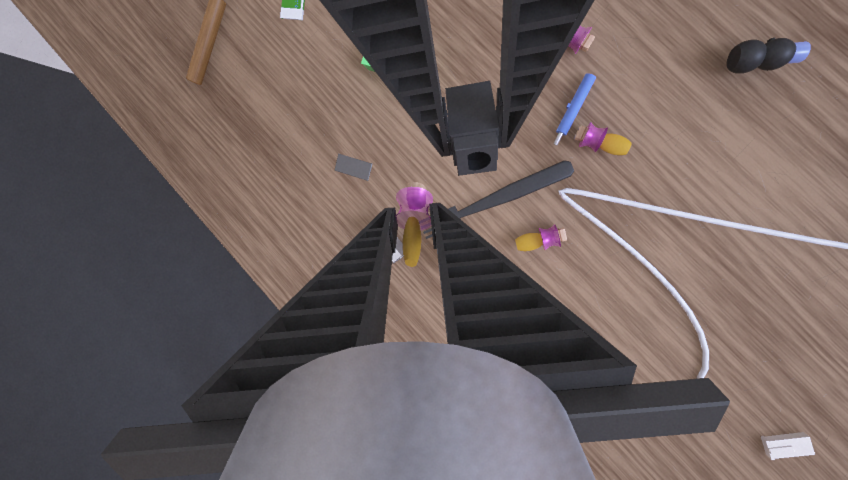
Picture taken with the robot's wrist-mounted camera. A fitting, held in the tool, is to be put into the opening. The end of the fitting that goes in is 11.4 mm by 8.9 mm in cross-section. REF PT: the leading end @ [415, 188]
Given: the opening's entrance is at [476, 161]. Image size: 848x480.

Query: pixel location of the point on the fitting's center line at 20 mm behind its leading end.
[413, 222]
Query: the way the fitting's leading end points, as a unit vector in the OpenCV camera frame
[0.04, -0.90, 0.43]
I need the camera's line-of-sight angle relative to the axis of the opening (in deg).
51
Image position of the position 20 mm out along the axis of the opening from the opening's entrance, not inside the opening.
[481, 197]
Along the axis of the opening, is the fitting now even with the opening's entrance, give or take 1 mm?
Yes
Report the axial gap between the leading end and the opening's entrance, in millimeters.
0.4
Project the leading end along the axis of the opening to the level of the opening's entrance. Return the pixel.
[415, 187]
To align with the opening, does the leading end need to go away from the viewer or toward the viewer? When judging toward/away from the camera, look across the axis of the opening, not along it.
Toward
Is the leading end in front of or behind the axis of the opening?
Behind
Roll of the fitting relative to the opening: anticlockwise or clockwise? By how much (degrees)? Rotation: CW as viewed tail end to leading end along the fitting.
4° clockwise
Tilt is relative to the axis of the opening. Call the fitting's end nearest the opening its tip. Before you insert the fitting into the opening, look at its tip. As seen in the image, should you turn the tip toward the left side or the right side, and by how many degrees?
The left side, 4 degrees
